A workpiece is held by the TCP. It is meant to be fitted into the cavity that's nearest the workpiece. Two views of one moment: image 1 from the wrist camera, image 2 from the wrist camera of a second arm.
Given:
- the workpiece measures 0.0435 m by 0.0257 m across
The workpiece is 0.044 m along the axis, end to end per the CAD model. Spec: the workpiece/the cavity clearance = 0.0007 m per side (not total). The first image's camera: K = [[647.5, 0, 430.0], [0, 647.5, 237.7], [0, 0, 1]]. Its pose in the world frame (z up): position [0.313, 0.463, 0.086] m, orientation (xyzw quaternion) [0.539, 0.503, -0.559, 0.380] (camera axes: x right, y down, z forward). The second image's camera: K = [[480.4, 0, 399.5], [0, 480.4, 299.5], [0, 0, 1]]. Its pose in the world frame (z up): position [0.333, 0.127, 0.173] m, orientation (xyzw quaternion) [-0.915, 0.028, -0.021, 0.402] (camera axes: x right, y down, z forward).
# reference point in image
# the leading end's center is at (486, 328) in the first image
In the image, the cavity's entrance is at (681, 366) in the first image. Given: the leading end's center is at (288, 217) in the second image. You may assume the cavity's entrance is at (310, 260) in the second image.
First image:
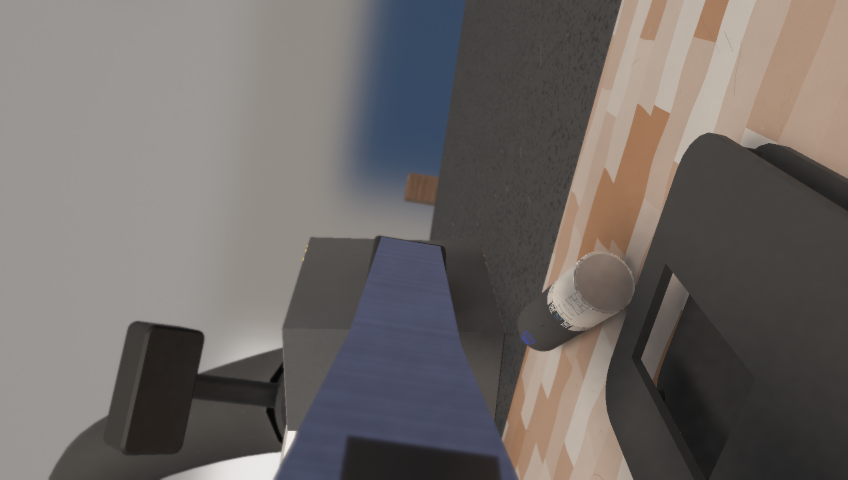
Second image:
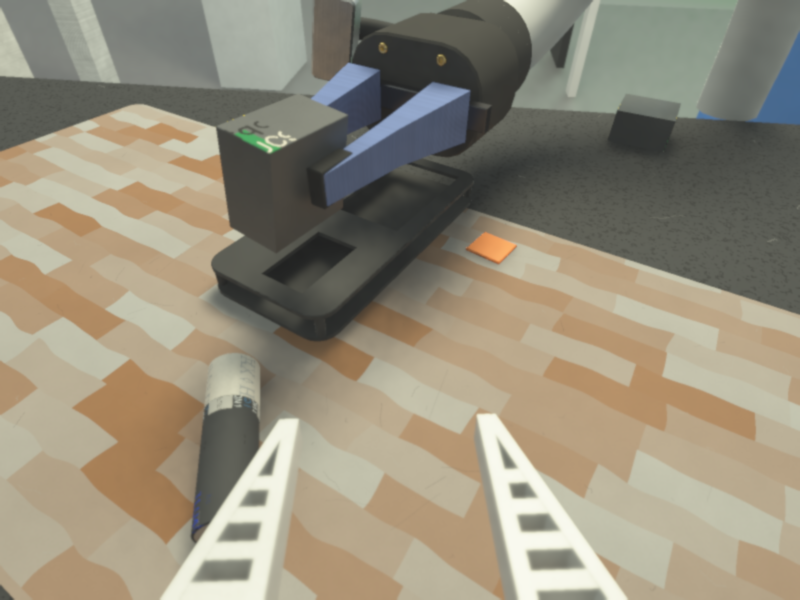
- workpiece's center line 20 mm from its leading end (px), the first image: (403, 326)
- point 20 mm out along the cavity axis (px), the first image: (591, 353)
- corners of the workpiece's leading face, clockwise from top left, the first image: (481, 241), (505, 332), (494, 433), (473, 325)
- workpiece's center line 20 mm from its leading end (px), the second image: (287, 177)
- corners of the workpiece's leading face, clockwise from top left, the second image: (229, 227), (299, 186), (342, 208), (276, 254)
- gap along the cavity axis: 39.0 mm
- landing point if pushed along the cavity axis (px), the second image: (300, 284)
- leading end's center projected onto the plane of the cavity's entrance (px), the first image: (642, 350)
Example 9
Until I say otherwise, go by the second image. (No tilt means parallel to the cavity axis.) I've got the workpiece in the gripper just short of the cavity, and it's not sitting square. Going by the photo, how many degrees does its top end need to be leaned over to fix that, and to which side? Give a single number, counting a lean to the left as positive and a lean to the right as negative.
6°
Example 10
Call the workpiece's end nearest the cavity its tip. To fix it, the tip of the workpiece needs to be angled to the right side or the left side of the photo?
It needs to be angled to the right side.
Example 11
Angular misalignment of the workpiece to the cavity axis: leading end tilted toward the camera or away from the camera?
away
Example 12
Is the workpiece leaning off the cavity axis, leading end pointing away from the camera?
yes
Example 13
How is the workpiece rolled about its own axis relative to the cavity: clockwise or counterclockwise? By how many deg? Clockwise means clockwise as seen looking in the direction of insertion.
0 degrees
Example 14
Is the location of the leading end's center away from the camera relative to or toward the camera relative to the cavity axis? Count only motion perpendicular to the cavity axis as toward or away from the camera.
toward
